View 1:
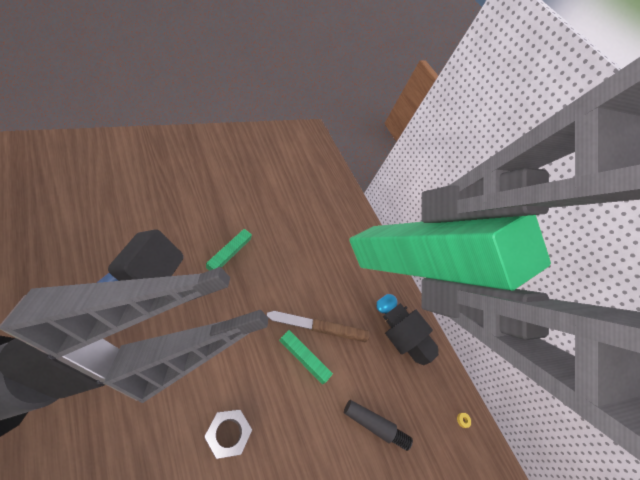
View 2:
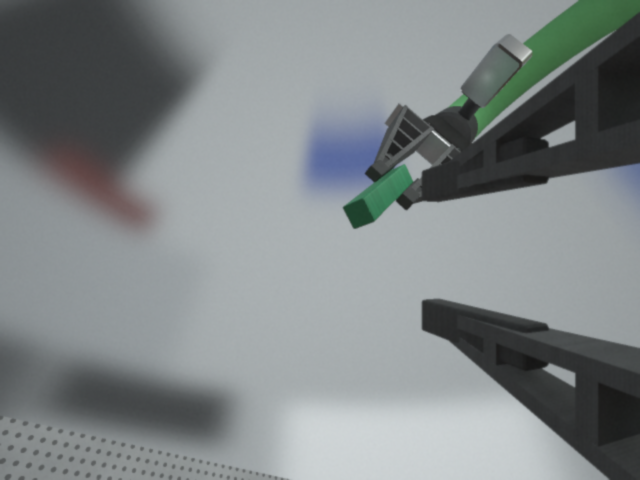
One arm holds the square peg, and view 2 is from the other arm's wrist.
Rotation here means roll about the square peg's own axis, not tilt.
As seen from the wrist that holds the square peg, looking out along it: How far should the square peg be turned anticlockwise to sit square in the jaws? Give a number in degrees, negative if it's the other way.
-24
